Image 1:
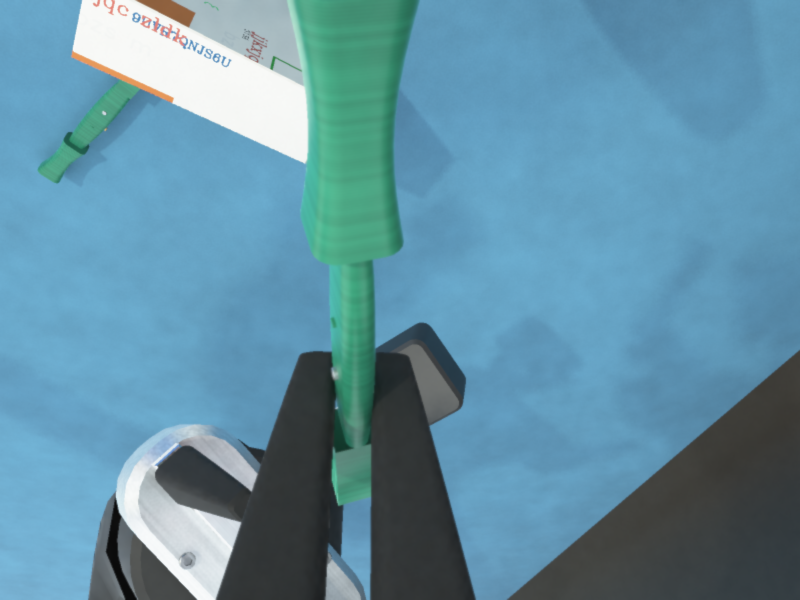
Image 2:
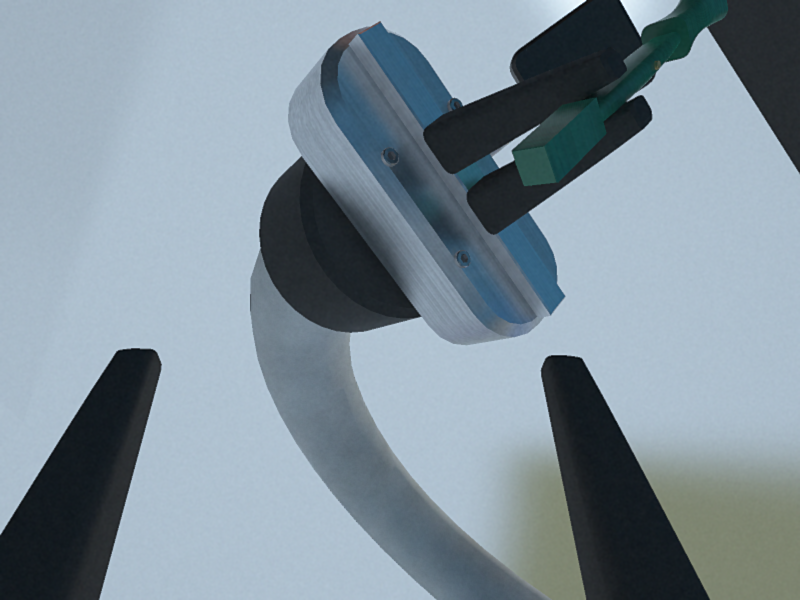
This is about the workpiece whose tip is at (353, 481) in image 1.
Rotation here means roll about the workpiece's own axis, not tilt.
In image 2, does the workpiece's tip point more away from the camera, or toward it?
toward
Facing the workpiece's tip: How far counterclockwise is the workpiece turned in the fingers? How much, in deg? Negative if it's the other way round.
-16
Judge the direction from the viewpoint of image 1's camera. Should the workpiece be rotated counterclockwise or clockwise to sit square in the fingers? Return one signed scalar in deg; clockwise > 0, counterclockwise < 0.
16
